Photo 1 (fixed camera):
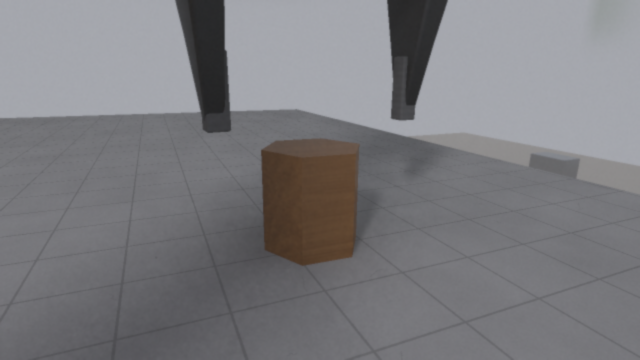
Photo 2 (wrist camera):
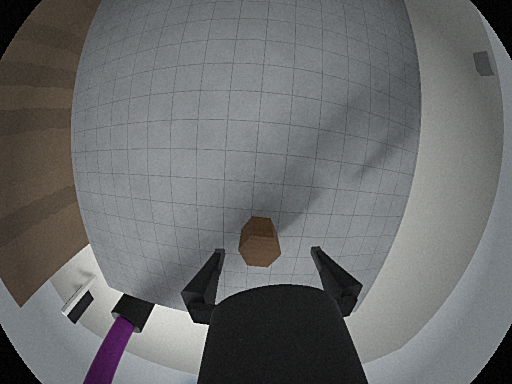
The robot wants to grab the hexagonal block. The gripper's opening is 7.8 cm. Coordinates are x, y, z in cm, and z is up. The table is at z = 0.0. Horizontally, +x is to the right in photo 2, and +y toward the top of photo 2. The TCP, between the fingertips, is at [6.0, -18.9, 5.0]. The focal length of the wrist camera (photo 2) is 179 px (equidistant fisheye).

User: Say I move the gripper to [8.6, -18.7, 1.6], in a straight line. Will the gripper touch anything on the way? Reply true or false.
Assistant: true

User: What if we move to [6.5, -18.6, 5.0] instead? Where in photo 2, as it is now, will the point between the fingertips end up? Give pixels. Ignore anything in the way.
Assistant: [274, 248]

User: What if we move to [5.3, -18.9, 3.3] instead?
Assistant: [260, 242]

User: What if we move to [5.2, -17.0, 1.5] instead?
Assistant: [259, 216]

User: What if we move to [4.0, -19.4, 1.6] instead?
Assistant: [248, 237]
